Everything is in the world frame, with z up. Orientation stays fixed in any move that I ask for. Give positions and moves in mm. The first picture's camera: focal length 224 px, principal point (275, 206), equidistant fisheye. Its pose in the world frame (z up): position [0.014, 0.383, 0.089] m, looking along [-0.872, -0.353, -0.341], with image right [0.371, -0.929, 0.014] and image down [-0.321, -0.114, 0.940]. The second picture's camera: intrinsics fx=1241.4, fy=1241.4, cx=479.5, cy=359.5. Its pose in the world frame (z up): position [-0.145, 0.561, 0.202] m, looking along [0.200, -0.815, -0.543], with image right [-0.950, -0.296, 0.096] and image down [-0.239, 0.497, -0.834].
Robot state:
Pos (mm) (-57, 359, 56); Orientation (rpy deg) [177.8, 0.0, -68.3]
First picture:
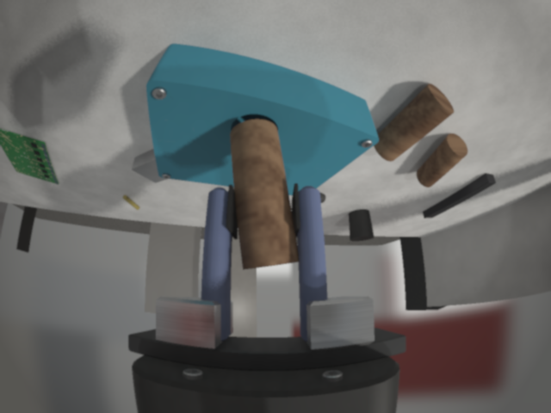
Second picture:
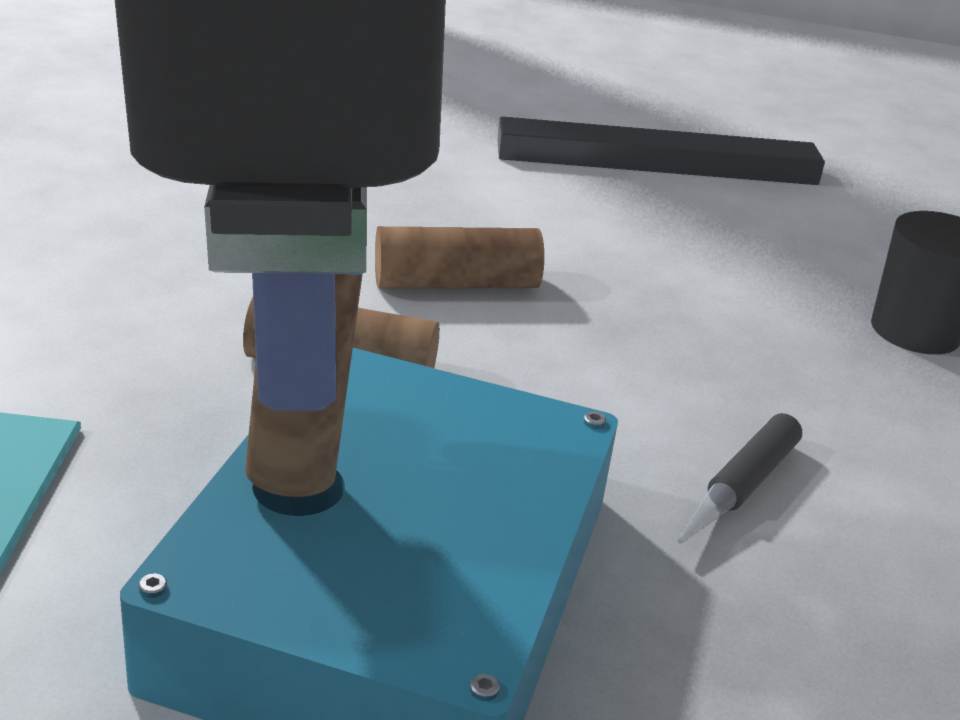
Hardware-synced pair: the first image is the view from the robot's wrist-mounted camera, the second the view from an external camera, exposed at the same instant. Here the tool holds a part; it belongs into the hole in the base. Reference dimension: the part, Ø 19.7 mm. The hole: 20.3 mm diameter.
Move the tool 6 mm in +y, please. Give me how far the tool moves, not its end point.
(0, 6, 0)
